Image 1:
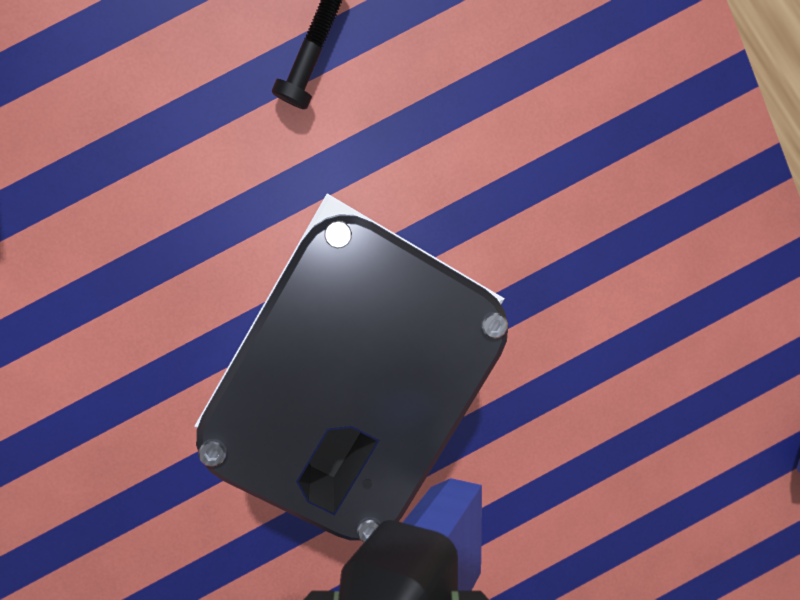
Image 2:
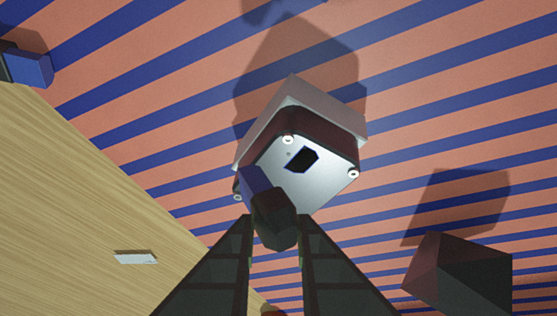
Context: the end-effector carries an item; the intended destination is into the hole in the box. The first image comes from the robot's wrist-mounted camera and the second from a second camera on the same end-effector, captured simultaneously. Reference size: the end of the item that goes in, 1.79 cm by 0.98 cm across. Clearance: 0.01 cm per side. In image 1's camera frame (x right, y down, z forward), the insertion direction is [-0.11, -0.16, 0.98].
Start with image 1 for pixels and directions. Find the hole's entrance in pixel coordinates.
(334, 466)

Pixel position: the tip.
(456, 522)

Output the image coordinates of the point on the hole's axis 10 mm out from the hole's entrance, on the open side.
(334, 488)

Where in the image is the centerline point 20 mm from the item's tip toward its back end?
(411, 590)

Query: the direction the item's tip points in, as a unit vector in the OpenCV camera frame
[0.44, -0.22, 0.87]

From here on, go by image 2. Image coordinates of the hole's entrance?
(302, 161)

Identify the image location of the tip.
(249, 179)

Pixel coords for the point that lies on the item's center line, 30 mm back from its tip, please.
(280, 229)

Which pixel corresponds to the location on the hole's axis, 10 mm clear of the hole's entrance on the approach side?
(301, 177)

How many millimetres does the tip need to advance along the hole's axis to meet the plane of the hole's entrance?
17.7 mm

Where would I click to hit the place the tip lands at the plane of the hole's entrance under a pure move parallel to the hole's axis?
(255, 151)

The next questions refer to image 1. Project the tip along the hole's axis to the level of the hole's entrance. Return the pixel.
(439, 480)

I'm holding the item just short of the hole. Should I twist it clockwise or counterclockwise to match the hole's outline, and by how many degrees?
Clockwise, 31 degrees.

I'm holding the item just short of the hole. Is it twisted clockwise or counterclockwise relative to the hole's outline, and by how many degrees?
Counterclockwise, 31 degrees.

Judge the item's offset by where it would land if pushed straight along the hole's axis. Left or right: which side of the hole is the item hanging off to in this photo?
right

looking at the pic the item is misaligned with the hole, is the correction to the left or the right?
to the left

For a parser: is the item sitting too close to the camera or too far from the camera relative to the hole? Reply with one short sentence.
It is too far from the camera.

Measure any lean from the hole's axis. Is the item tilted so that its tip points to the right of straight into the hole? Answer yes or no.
yes

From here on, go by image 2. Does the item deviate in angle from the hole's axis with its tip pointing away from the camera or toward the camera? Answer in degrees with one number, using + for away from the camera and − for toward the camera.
9

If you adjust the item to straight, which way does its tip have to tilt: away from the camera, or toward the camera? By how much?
Toward the camera, 9 degrees
